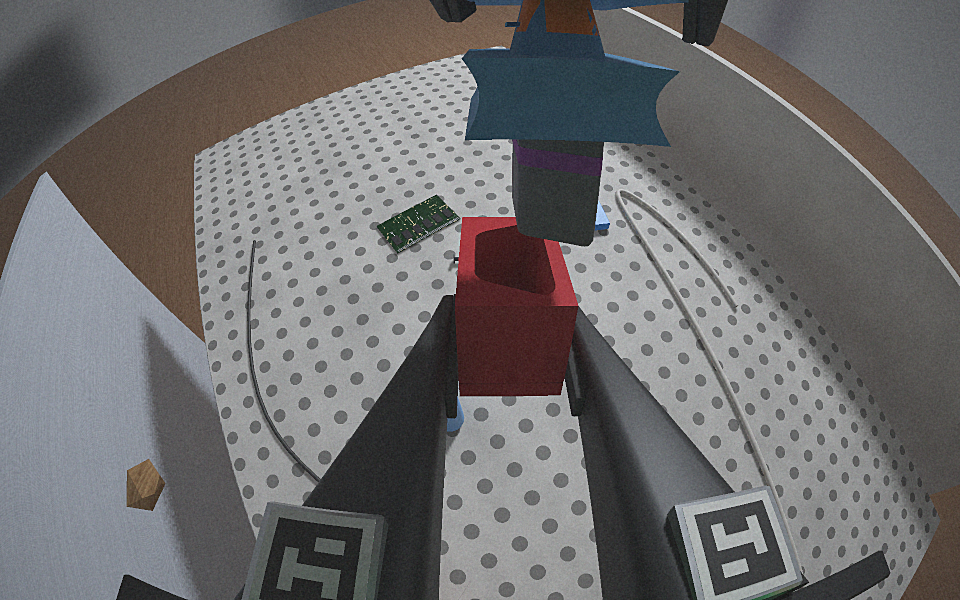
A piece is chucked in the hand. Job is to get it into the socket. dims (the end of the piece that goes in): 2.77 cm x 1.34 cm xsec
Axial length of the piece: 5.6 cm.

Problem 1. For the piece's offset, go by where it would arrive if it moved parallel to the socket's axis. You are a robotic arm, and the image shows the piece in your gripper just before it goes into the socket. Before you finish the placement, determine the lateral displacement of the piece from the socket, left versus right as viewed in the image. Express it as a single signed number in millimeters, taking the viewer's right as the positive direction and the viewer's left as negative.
+7 mm
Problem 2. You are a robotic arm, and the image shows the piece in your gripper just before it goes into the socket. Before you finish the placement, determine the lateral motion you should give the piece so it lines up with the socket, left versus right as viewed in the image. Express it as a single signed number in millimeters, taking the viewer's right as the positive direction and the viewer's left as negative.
-7 mm
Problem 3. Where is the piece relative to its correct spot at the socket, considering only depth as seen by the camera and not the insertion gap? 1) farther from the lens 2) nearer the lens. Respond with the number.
2
